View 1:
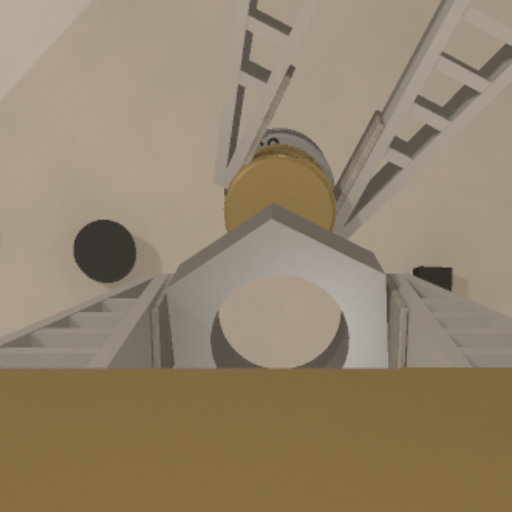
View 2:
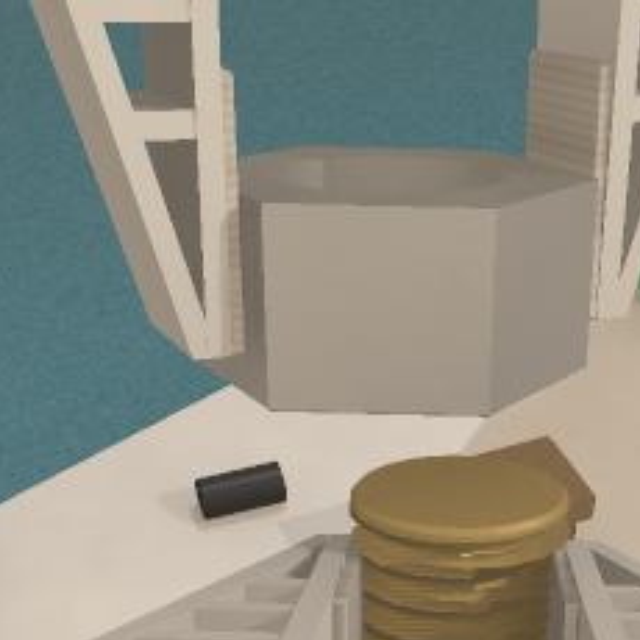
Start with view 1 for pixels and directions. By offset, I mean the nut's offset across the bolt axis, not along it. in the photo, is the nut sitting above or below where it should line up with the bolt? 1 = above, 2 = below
2
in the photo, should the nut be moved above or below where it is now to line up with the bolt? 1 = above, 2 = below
1
